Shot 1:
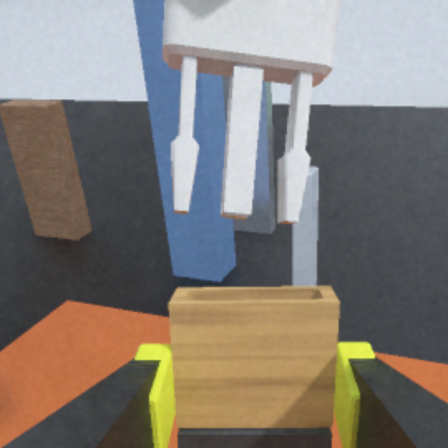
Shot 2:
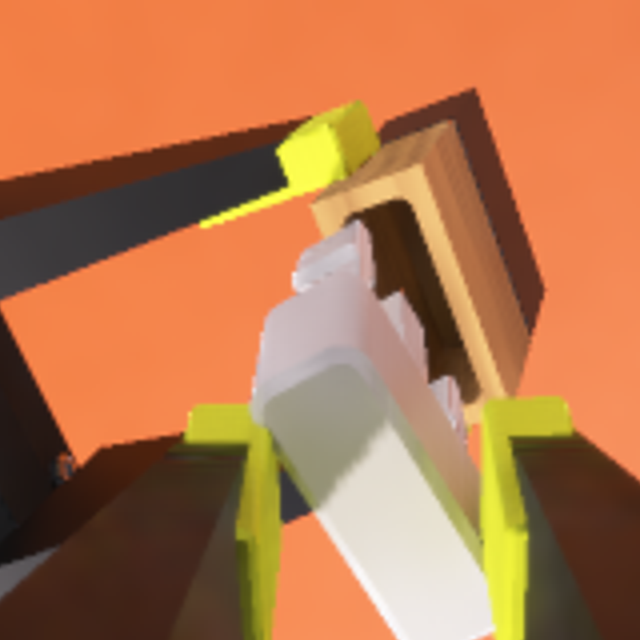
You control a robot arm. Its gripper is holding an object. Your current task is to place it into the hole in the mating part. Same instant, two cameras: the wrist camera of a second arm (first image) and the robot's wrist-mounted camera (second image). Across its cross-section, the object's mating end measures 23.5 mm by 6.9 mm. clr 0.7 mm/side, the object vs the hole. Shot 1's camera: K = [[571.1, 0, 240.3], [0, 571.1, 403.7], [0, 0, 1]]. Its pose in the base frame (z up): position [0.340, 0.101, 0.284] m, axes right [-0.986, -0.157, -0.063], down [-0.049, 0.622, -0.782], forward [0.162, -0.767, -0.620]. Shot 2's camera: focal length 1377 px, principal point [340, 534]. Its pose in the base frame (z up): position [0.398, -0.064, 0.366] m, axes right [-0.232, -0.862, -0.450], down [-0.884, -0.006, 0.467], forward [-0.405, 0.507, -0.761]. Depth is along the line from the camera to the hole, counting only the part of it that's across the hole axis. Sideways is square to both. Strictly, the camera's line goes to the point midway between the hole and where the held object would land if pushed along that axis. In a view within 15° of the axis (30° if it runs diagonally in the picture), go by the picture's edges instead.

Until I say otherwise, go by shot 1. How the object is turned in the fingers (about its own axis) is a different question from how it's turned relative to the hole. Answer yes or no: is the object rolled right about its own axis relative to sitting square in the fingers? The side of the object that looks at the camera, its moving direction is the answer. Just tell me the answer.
Yes
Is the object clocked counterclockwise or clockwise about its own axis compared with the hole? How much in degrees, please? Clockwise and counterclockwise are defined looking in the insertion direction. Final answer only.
8 degrees counterclockwise
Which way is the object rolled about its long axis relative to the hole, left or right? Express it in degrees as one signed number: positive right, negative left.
8
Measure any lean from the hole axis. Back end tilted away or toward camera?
away
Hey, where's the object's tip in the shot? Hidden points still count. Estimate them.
[235, 217]
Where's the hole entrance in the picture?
[253, 294]
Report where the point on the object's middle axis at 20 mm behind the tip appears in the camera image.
[244, 91]
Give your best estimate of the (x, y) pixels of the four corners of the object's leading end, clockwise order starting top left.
[174, 209], [298, 222], [290, 224], [174, 213]
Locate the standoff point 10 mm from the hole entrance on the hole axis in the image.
[253, 238]
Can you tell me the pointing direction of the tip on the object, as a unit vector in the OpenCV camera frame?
[-0.08, 0.97, 0.24]
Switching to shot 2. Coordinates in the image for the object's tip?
[382, 324]
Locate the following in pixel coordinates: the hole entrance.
[413, 311]
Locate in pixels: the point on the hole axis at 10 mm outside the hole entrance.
[397, 341]
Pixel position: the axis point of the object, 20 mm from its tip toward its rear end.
[384, 403]
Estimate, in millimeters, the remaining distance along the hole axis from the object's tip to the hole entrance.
13.6 mm
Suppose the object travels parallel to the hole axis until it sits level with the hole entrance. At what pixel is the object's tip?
[404, 284]
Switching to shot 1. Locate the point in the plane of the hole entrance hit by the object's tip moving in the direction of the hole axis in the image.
[236, 294]
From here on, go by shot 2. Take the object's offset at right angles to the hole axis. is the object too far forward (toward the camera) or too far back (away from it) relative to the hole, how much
too far forward, 2.3 mm
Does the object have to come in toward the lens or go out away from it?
out
